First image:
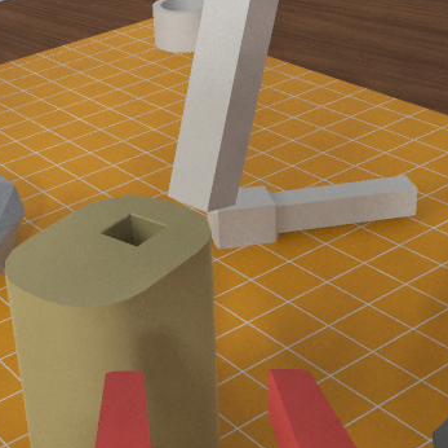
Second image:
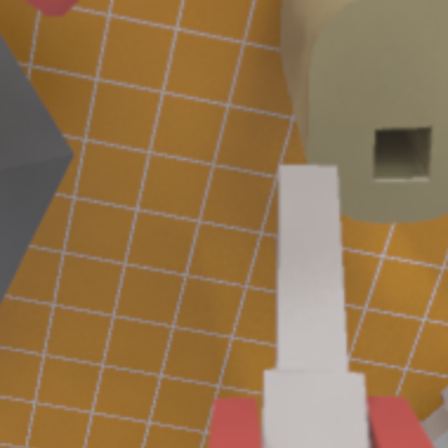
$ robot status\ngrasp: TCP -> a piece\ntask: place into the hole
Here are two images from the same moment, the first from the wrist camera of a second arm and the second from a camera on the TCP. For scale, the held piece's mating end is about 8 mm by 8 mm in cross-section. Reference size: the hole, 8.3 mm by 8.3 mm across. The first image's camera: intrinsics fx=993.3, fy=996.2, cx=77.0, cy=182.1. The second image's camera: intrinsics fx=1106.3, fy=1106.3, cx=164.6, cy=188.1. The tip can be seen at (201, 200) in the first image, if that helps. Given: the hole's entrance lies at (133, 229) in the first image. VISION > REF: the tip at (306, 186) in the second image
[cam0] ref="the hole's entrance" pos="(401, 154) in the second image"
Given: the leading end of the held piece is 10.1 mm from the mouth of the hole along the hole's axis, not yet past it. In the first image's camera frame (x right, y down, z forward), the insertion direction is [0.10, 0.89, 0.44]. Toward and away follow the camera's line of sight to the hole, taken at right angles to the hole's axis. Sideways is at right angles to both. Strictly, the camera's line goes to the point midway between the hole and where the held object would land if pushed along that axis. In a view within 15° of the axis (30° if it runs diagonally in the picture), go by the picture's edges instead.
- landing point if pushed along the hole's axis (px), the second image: (299, 158)
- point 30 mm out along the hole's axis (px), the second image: (445, 251)
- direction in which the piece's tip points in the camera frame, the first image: [-0.15, 0.94, 0.31]
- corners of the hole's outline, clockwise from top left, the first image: (100, 232), (130, 213), (166, 225), (137, 245)
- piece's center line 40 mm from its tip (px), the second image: (311, 415)
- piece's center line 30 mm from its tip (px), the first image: (238, 17)
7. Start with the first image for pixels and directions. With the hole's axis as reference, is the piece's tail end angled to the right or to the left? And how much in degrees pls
right, 13 degrees
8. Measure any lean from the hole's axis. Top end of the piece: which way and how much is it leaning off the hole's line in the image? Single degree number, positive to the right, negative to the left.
13°
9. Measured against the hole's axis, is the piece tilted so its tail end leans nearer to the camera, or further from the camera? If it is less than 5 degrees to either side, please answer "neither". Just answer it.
further
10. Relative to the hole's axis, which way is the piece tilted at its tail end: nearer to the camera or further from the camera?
further
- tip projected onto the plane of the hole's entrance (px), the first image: (203, 253)
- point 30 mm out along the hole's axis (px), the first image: (121, 69)
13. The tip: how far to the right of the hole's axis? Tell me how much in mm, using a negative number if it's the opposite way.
11.7
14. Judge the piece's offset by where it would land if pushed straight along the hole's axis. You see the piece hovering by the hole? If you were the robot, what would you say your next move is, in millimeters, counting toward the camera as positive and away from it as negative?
-9.7 mm
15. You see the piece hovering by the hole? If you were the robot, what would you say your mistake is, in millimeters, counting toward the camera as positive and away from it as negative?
+9.7 mm
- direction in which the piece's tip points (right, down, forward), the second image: [0.08, -0.66, 0.75]
